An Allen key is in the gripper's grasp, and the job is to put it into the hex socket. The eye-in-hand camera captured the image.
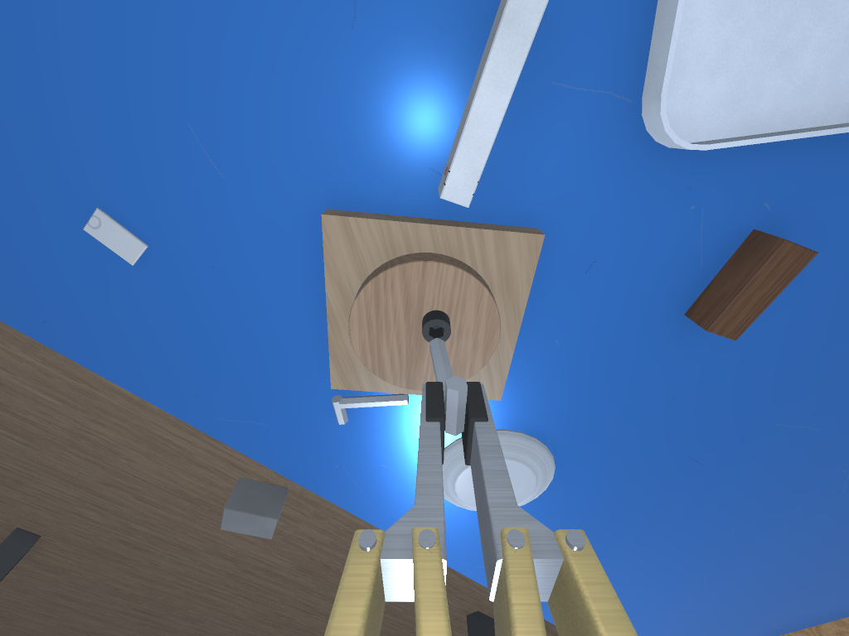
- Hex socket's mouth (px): (436, 331)
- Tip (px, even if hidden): (436, 343)
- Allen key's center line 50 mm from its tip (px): (452, 410)
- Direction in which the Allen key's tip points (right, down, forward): [-0.10, -0.50, 0.86]
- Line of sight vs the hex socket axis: 32°
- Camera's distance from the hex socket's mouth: 19.7 cm
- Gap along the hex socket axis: 10.9 mm
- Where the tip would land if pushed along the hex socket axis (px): (436, 333)
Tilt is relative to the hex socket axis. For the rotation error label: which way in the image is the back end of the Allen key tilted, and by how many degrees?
Right, 6°
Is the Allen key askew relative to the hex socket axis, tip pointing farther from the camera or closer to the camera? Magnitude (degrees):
Closer, 1°
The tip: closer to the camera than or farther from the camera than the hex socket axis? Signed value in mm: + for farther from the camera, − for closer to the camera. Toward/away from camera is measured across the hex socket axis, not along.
0.9
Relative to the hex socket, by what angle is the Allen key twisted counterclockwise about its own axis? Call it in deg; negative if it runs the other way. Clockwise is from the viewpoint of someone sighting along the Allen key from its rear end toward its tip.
5
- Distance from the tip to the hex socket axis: 1.0 mm
